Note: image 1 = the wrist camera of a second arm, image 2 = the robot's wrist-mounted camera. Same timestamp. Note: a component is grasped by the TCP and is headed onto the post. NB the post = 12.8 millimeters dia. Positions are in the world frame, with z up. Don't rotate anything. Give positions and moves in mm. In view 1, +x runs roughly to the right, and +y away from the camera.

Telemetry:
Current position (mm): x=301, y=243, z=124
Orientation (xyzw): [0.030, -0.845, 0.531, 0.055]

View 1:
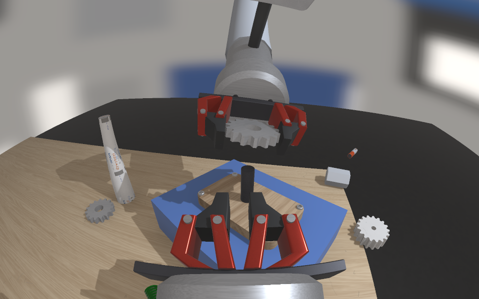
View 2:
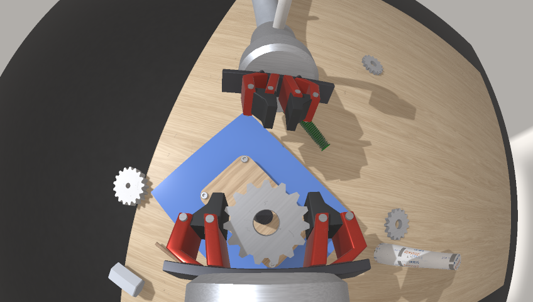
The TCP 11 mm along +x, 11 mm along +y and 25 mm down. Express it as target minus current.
x=11, y=11, z=-25
